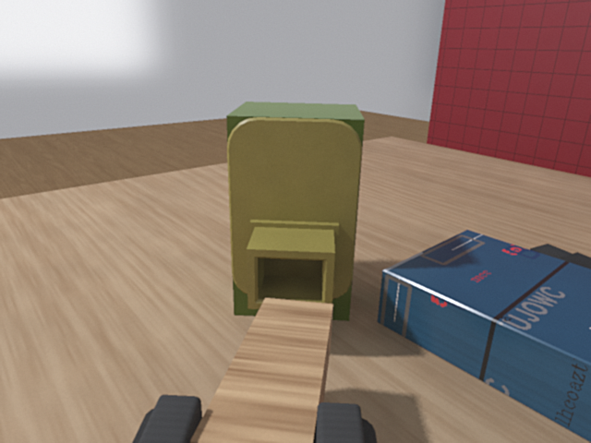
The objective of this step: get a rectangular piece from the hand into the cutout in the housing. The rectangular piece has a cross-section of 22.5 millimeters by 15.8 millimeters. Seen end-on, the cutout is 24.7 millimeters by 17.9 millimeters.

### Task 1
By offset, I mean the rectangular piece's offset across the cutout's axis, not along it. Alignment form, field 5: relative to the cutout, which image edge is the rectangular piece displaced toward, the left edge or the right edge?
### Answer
Right edge
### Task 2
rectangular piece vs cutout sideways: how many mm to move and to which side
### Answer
4.4 mm, left
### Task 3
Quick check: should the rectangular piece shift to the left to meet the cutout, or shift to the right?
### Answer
It should shift to the left.
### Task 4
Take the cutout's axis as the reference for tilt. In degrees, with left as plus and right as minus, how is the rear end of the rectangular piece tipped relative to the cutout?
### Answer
+5.7°
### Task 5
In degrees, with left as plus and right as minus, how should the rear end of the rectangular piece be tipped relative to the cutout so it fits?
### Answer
-5.7°
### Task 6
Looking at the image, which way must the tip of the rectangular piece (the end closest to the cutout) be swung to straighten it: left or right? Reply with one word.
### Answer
left
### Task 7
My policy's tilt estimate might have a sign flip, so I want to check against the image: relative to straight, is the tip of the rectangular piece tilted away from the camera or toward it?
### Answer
The tip is tilted away from the camera.
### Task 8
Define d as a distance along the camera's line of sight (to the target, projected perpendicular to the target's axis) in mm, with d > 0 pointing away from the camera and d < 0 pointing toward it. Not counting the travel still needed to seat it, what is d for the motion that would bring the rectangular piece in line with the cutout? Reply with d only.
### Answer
-3.3
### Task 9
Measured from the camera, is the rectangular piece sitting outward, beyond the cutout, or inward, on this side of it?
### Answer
Outward
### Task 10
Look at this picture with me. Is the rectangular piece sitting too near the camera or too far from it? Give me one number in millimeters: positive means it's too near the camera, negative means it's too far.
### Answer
-3.3 mm
